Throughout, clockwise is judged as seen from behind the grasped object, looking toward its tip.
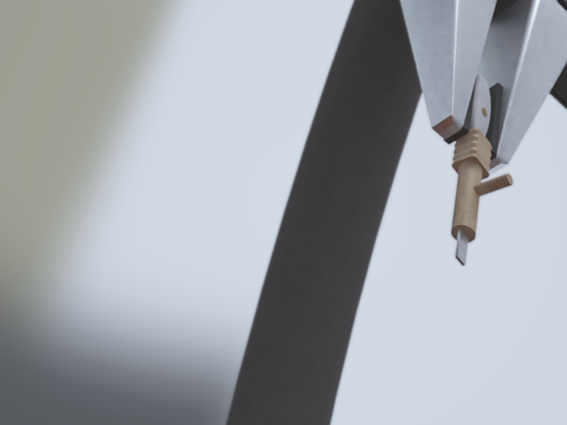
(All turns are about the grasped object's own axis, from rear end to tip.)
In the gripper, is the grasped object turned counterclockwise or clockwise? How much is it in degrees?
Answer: 12.3° counterclockwise
